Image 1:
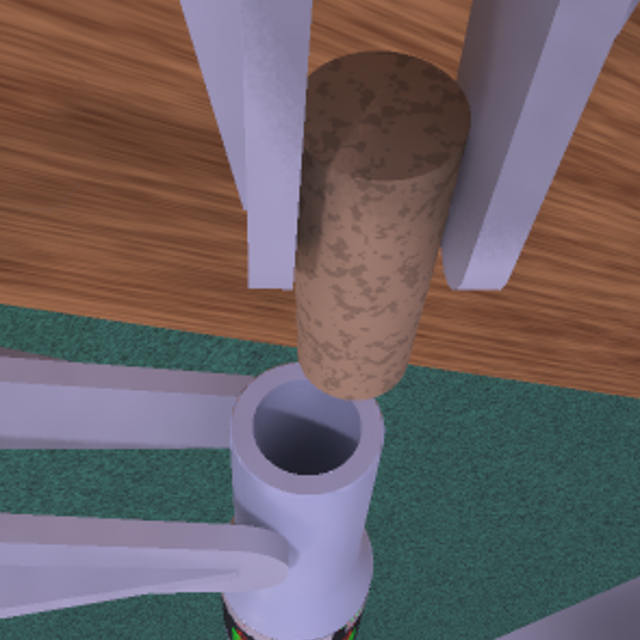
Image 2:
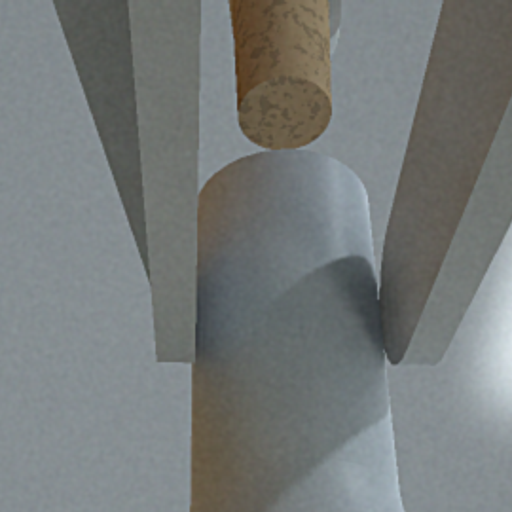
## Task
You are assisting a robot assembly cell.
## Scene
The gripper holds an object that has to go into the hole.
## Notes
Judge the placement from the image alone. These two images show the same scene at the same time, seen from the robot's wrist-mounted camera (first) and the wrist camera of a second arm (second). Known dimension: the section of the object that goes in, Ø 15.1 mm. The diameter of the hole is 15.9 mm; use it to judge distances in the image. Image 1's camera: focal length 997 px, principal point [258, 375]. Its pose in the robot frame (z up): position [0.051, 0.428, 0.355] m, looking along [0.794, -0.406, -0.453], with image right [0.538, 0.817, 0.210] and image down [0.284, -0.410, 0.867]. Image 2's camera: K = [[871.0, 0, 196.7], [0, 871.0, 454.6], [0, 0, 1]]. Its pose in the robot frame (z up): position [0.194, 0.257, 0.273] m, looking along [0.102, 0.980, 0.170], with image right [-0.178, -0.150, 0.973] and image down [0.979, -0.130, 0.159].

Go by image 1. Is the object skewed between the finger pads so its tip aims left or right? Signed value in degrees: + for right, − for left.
+1
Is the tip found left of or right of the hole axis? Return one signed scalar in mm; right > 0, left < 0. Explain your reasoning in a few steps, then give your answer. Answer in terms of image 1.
Tip at [353, 352], hole at [307, 426]
Gap along the axis ≈ 23.2 mm
Pushed straight in, it lands at [340, 437]
Its miss has a component of 34.6 px right
Scale that way ≈ 6.92 px/mm
Offset = 34.6 / 6.92 = 5.0 mm
Answer: +5.0
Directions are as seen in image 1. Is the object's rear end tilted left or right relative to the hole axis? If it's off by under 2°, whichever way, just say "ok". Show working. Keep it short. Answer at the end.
Tip at [353, 352]
30 mm back along its center line: [371, 191]
If it were straight, that would be at [376, 189]
The difference has a component of 4.9 px left
At about 10.18 px/mm, that's 4.9 / 10.18 = 0.5 mm
Its rear end leans asin(0.5 / 30) = 1° that way, so its tip points right
Answer: ok
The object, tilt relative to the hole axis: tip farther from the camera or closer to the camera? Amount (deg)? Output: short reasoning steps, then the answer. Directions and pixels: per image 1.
If it were straight, the object would be seen about 33° from end-on
It's seen about 32° from end-on
Its rear end leans 33 - 32 = 1° closer to the camera, so its tip points farther from the camera
Answer: 1° farther
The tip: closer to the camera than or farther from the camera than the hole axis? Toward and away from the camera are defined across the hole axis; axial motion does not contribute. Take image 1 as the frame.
Closer
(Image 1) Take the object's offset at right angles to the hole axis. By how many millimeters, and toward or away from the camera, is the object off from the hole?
1.3 mm toward the camera.
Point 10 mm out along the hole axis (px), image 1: [309, 391]
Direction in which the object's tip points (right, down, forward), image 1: [0.02, 0.51, 0.86]
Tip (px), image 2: [284, 115]
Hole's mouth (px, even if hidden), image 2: [280, 212]
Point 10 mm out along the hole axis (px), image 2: [277, 156]
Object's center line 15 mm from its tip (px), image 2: [281, 44]
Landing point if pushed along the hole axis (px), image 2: [291, 237]
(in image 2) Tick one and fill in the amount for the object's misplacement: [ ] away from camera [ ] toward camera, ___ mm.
Away from camera, 5.0 mm
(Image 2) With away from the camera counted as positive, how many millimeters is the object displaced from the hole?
5.0 mm
